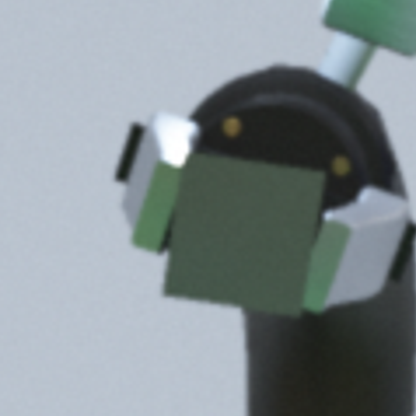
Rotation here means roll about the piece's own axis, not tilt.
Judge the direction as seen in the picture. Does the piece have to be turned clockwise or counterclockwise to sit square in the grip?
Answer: Clockwise

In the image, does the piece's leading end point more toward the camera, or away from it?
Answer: Toward

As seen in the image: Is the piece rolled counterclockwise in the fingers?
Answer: Yes
